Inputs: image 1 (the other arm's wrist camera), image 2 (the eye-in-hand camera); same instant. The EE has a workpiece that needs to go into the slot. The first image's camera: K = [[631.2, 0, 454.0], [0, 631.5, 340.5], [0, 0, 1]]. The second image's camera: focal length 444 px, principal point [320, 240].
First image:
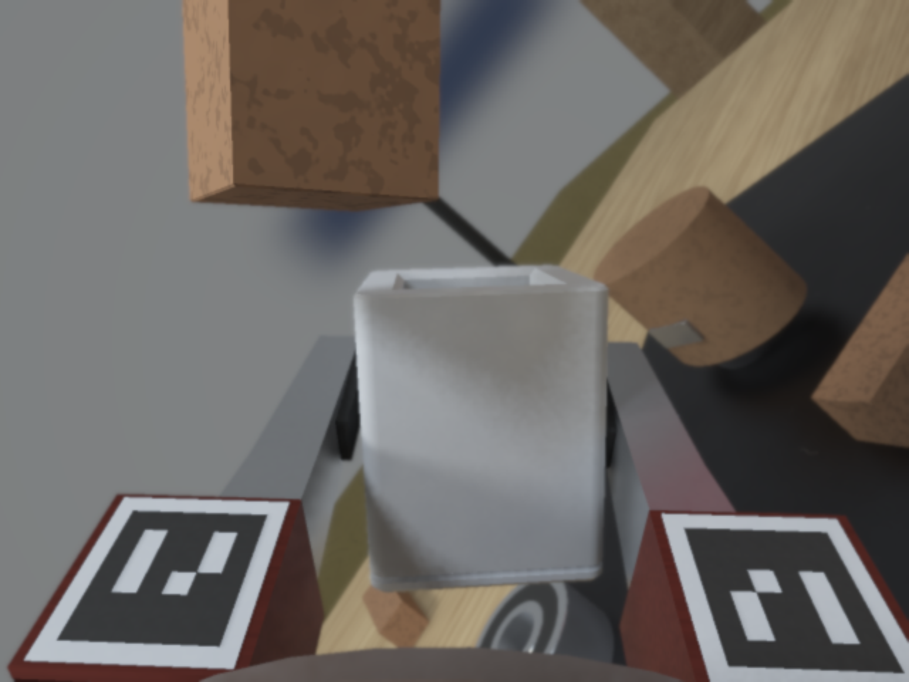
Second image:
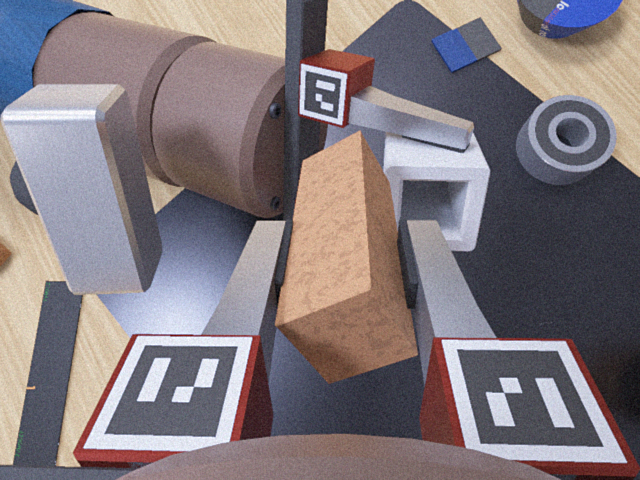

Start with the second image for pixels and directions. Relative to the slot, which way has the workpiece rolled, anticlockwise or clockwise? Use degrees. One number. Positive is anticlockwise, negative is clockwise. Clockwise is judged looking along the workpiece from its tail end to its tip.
+29

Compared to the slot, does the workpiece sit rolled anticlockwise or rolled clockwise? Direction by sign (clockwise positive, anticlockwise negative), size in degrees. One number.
-29

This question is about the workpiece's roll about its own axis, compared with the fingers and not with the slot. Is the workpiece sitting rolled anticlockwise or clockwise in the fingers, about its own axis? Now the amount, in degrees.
29° anticlockwise

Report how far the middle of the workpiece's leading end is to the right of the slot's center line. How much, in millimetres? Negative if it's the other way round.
-22.8

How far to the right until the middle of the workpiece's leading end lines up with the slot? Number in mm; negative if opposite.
+22.8

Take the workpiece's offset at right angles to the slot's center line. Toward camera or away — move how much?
18.0 mm away from the camera.

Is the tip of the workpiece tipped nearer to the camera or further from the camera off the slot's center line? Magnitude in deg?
3° nearer

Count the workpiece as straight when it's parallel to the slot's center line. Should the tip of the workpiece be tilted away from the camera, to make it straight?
Yes

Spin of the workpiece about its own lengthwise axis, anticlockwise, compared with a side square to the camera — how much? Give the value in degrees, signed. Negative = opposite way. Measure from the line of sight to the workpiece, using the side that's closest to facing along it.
+29

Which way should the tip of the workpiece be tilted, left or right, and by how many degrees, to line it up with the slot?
Right, 4 degrees

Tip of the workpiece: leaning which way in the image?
Left
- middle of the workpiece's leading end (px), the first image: [308, 201]
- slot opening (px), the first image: [472, 277]
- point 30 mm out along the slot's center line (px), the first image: [467, 24]
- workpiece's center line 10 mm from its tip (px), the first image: [306, 81]
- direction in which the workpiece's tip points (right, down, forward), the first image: [-0.01, 0.99, 0.13]
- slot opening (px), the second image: [432, 210]
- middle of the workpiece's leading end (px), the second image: [346, 171]
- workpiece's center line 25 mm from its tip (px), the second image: [347, 226]
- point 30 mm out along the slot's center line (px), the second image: [443, 274]
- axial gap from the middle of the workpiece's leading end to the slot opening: 9.6 mm
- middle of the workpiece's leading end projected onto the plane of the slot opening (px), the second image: [349, 156]
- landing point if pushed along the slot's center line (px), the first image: [316, 311]

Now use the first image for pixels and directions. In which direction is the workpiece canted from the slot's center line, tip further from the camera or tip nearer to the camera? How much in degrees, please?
4° nearer

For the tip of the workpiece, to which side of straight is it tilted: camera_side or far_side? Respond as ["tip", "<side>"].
["tip", "camera_side"]
